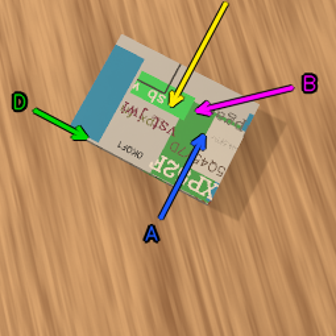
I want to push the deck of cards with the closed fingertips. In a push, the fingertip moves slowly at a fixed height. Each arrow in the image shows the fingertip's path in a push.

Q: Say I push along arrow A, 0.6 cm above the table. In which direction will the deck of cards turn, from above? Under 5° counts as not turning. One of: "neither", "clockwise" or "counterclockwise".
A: counterclockwise
